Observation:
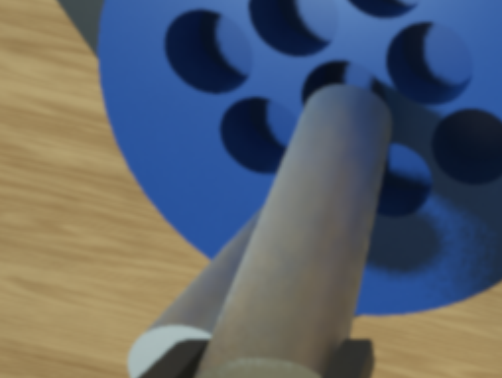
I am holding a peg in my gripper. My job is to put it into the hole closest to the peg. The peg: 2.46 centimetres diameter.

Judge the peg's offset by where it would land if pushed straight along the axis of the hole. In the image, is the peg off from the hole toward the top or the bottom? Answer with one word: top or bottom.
bottom
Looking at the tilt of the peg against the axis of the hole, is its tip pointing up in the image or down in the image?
up
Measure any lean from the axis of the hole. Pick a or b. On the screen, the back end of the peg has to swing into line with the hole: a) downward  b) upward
b
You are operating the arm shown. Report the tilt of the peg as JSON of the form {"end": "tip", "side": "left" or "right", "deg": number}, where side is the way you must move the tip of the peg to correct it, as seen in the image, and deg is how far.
{"end": "tip", "side": "right", "deg": 7}
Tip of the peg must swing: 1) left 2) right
2
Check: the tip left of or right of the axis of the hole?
right
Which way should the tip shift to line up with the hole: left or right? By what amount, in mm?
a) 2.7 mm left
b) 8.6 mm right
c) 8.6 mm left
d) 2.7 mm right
a
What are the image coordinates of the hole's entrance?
(344, 101)
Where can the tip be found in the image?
(348, 120)
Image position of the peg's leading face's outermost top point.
(341, 84)
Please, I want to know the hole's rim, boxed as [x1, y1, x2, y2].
[301, 59, 387, 140]
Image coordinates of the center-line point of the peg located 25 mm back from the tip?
(332, 174)
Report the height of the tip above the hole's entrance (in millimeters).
6.3 mm
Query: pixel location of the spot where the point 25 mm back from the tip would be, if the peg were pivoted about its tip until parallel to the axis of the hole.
(316, 155)
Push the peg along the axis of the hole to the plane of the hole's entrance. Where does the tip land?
(355, 113)
